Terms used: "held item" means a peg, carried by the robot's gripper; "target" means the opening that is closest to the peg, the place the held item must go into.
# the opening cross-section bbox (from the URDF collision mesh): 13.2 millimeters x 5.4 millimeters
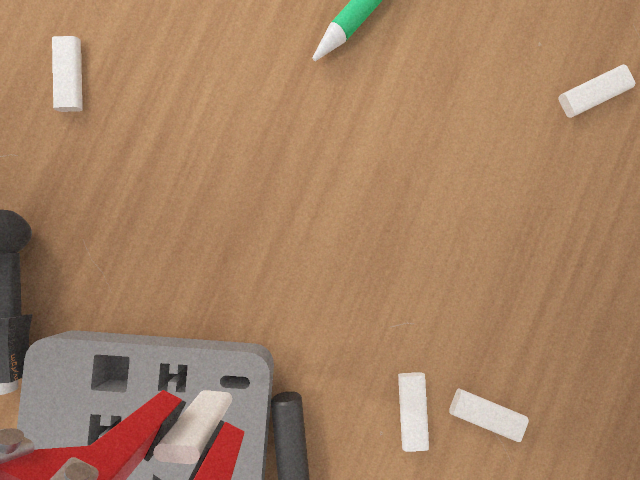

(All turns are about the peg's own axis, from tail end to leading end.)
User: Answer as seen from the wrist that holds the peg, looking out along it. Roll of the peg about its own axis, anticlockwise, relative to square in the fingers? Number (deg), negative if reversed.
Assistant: 22
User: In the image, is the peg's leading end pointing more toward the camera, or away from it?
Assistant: Away
